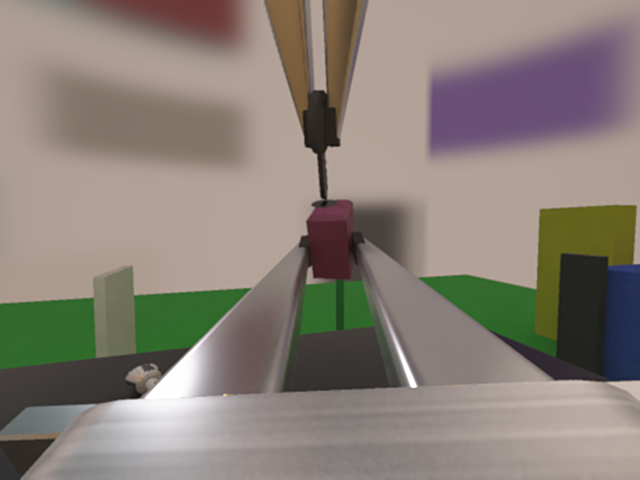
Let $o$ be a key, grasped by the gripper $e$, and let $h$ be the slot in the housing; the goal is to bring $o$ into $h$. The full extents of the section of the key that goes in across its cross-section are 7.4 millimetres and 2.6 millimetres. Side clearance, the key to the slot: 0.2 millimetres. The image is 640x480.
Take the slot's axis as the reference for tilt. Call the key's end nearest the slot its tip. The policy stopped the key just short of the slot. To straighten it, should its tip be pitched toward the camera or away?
Its tip should be pitched toward the camera.
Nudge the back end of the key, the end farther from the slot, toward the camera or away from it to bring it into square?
Away from it
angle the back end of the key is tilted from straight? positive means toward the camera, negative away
+8.5°
